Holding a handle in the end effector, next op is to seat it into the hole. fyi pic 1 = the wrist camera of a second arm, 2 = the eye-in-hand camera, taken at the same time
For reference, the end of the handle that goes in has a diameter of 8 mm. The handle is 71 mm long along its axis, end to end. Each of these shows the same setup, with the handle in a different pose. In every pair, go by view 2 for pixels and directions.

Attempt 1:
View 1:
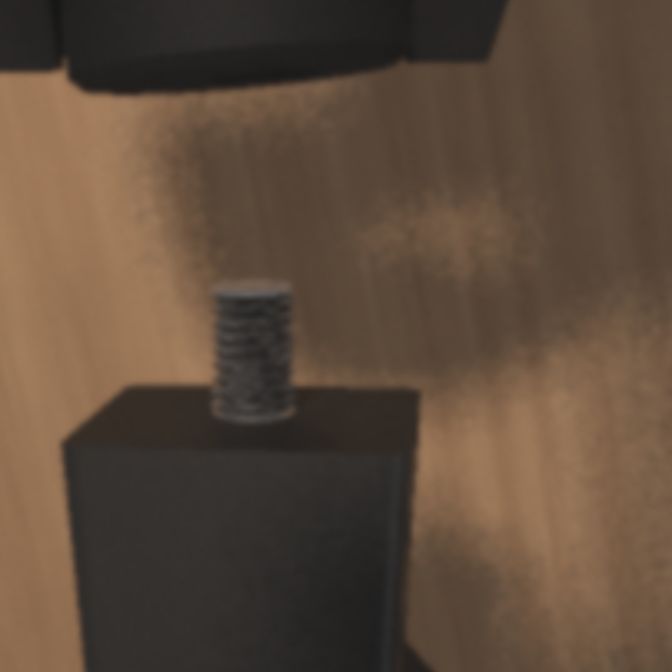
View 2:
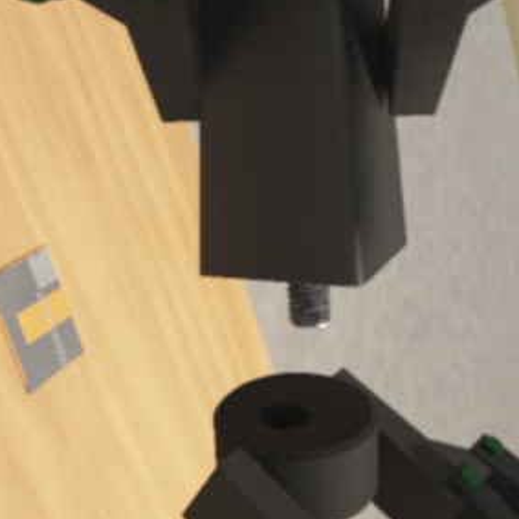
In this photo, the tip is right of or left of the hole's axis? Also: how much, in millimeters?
5.0 mm right
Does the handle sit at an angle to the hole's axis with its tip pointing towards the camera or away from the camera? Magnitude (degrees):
5.8° towards
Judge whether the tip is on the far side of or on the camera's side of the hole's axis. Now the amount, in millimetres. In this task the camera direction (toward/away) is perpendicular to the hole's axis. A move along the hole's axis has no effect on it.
0.6 mm to the far side

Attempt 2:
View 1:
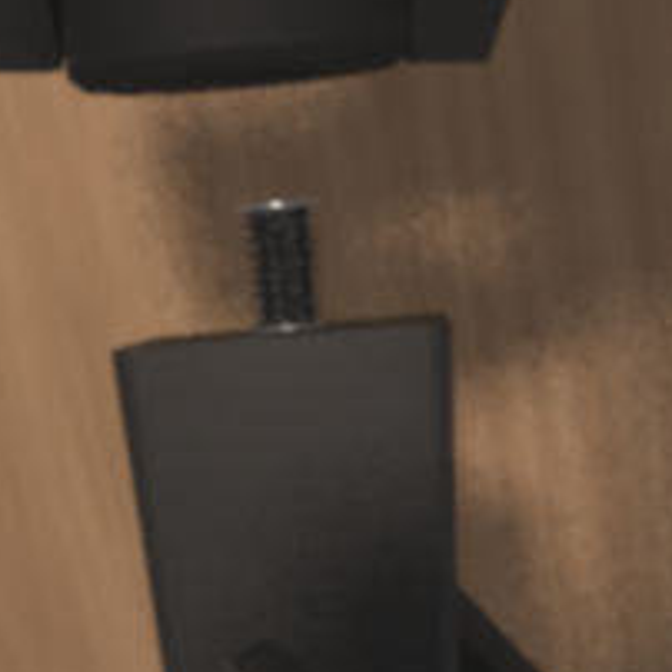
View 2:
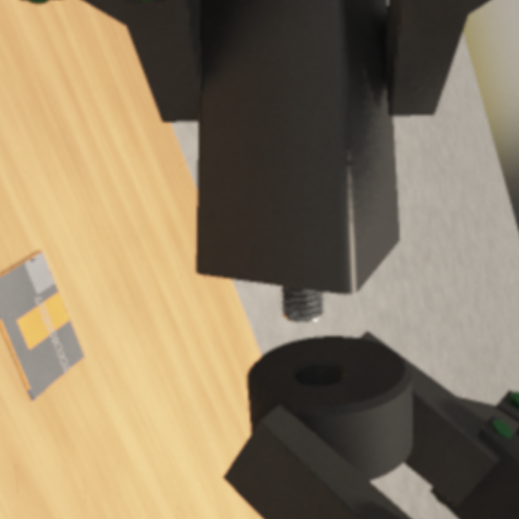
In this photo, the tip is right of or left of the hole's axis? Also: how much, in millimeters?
2.5 mm left
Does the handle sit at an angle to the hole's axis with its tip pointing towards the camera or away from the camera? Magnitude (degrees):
1.4° away
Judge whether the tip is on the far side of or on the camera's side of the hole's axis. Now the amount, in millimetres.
1.2 mm to the far side

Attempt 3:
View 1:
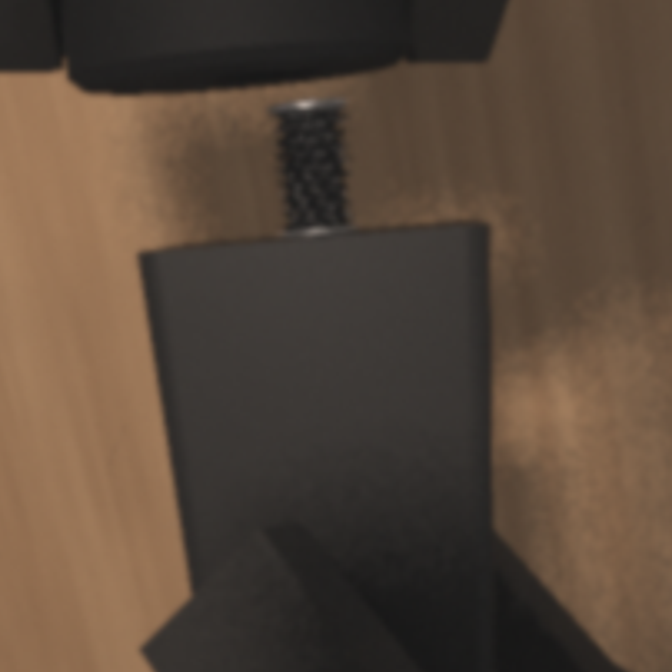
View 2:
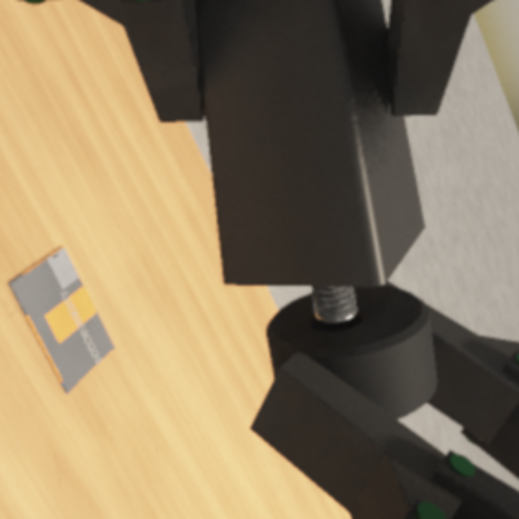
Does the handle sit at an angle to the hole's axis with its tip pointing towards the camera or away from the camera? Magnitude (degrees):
0.0°
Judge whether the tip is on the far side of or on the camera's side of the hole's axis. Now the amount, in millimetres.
3.9 mm to the camera's side

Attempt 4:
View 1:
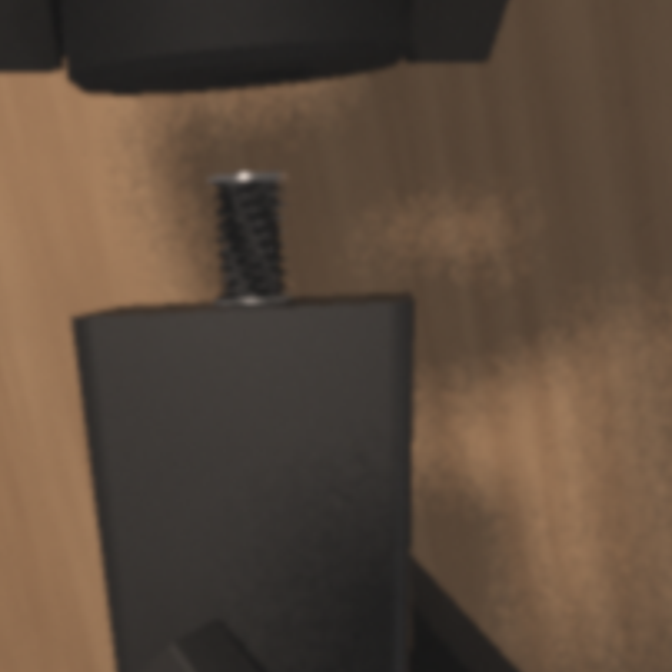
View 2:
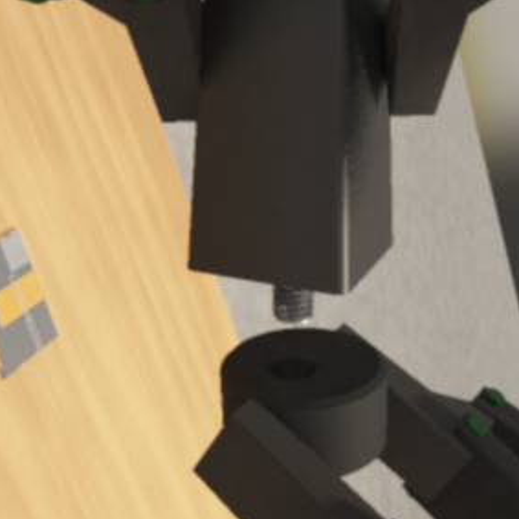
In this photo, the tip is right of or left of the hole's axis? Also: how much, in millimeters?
0.1 mm right
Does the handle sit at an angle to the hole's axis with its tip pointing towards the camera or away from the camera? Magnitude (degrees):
1.0° towards
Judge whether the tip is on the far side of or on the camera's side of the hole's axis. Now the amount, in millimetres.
3.0 mm to the far side

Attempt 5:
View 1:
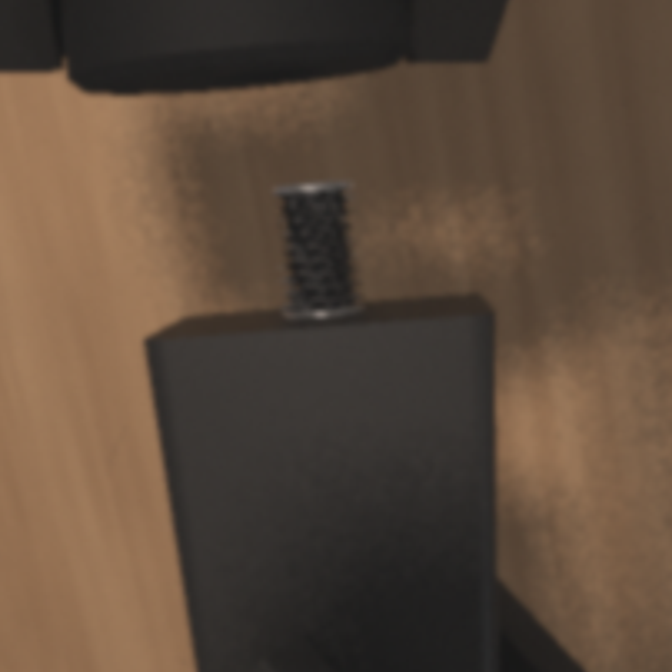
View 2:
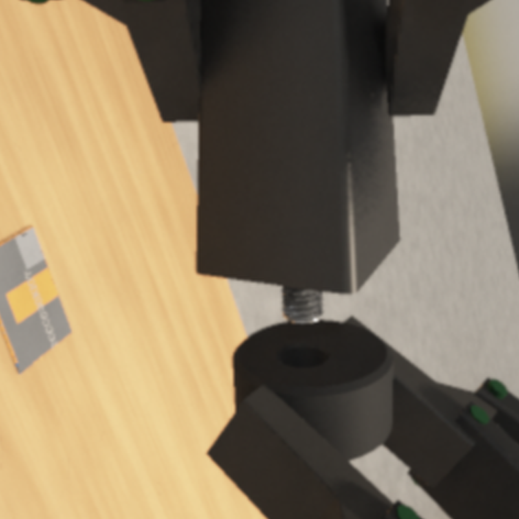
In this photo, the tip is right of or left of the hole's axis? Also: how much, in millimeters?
0.0 mm
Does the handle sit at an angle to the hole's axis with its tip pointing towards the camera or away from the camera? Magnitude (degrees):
0.0°
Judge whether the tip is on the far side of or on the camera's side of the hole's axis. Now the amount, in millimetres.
3.8 mm to the camera's side

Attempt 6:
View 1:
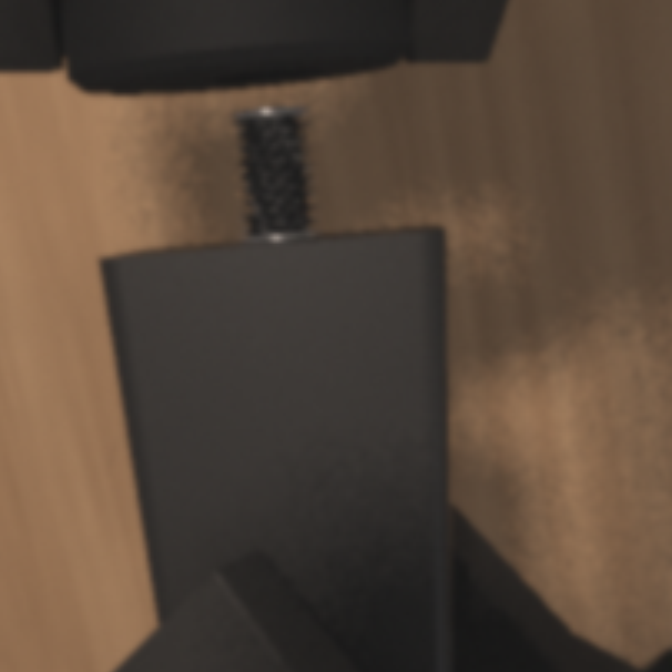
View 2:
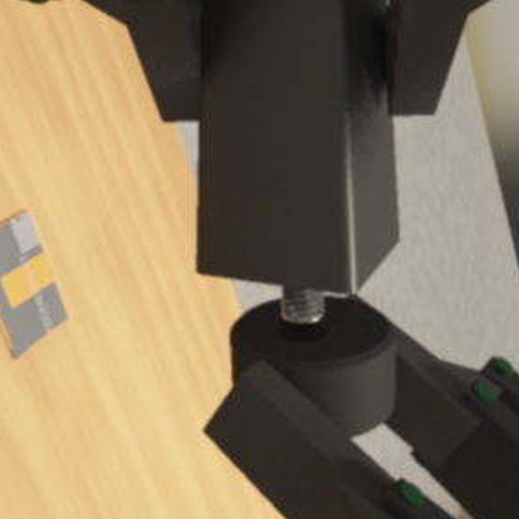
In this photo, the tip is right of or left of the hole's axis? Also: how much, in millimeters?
0.0 mm
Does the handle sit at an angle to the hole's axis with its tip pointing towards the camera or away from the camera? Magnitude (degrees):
0.0°
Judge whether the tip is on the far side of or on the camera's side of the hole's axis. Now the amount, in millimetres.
0.0 mm
